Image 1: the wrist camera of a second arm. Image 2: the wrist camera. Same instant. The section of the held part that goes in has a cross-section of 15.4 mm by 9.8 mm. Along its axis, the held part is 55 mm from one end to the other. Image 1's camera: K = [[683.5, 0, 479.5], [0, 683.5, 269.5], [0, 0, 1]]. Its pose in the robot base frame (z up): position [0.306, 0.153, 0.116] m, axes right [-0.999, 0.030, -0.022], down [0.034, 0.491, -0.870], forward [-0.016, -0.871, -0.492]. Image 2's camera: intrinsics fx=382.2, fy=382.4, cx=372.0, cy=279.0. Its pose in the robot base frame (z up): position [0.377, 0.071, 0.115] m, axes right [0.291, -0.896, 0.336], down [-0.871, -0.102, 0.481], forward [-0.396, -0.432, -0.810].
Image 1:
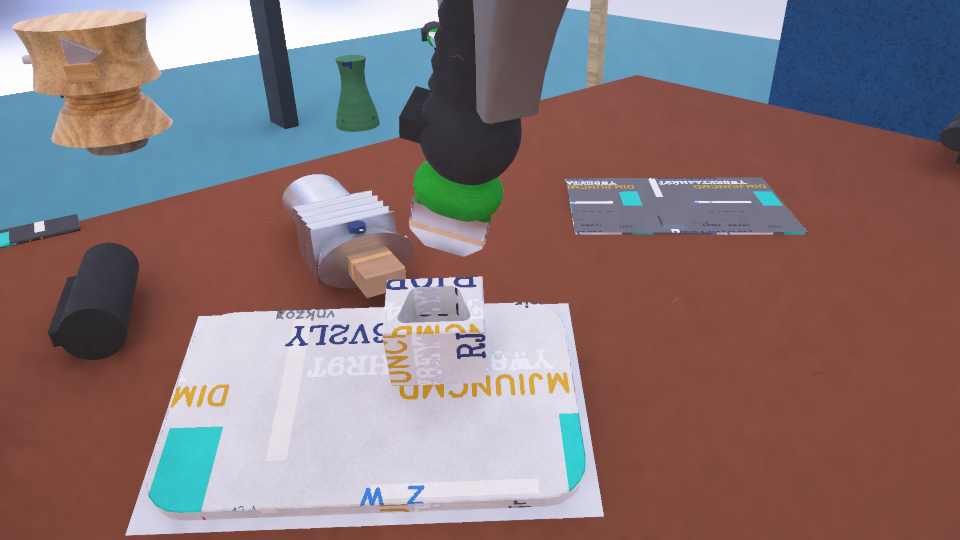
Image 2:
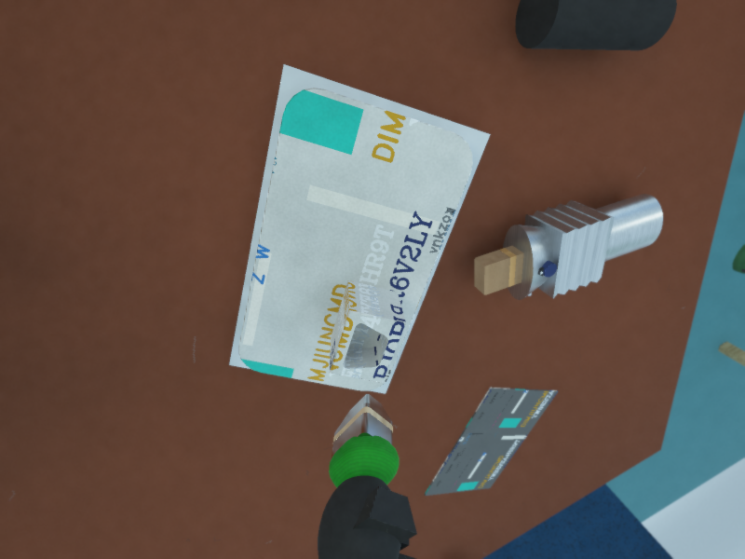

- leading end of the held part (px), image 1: [447, 241]
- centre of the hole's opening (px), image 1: [434, 303]
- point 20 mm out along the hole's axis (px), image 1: [428, 238]
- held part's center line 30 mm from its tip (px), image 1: [471, 123]
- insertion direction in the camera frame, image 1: [0.01, 0.70, 0.71]
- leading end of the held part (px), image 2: [367, 407]
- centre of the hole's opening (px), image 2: [366, 349]
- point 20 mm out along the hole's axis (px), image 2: [371, 398]
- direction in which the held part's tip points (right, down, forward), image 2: [0.04, -0.57, 0.82]
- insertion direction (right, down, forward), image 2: [-0.07, -0.43, 0.90]
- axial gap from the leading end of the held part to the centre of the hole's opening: 19.1 mm
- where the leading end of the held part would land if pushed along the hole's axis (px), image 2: [363, 360]
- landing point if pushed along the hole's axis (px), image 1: [451, 303]
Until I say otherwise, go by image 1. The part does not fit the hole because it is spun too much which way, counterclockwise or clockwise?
clockwise
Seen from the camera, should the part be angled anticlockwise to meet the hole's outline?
Yes
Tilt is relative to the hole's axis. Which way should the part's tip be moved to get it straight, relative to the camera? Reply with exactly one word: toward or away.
toward
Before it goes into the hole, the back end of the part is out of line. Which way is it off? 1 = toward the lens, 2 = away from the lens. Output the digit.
1
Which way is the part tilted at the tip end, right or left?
Left
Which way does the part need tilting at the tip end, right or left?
Right
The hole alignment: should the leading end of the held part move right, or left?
left
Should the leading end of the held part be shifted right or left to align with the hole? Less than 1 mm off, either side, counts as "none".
left
